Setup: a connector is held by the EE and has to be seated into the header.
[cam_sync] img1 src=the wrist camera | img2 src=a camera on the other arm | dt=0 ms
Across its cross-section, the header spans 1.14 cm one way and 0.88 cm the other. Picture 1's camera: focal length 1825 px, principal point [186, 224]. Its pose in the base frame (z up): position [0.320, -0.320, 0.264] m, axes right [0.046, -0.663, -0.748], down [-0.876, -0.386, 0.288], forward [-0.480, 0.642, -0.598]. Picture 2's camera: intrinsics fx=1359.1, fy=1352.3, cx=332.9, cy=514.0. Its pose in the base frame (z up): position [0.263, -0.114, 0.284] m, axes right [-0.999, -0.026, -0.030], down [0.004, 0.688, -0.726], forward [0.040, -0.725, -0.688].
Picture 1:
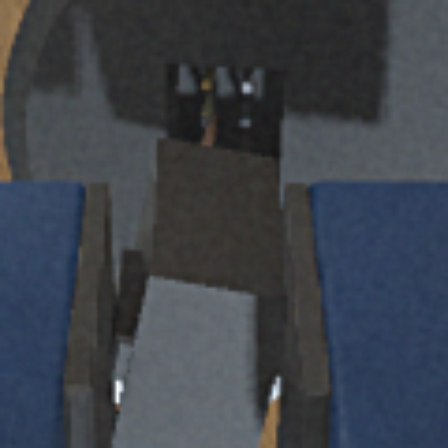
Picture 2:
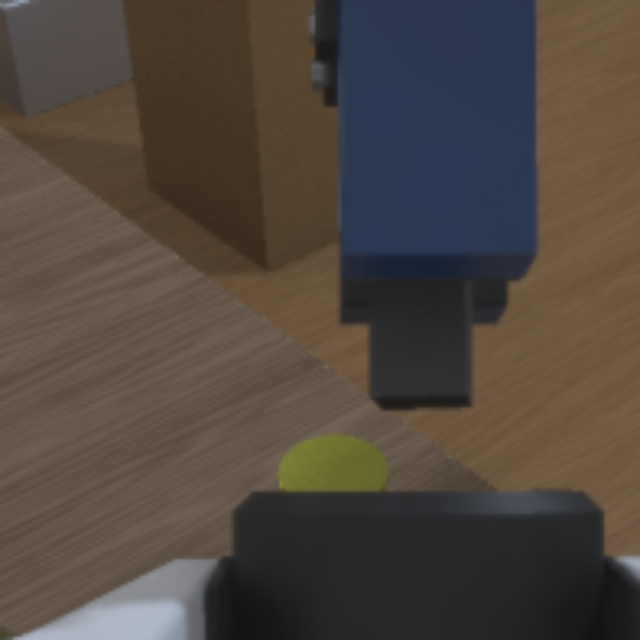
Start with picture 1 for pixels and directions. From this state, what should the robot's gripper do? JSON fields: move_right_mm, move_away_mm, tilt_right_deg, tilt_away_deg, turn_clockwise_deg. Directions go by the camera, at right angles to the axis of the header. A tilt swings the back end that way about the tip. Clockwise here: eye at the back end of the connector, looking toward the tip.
{"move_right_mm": 0.4, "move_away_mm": -1.5, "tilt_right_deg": -6, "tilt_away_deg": 1, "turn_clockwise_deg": -10}
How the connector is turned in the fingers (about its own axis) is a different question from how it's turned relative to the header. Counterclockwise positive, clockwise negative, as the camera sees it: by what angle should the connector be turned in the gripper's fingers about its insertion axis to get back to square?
12°
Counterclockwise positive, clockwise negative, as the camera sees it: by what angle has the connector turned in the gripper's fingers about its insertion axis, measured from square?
-12°
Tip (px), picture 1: [201, 214]
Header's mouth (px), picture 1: [223, 136]
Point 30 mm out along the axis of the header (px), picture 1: [180, 346]
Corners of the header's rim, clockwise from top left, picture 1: [167, 63], [285, 70], [278, 206], [165, 198]
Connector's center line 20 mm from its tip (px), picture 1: [202, 367]
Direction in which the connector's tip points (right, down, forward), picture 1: [0.01, -0.48, 0.88]
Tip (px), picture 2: [422, 404]
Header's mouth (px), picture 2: [410, 491]
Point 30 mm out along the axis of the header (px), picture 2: [409, 233]
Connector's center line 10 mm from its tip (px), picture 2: [421, 319]
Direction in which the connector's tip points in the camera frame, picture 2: [0.00, 1.00, -0.08]
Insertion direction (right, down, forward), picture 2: [0.00, 1.00, 0.02]
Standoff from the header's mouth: 10.1 mm
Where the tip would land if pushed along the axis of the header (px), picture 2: [422, 491]
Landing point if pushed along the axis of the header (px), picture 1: [214, 151]
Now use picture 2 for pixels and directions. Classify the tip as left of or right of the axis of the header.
Right
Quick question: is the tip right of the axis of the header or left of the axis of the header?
Right
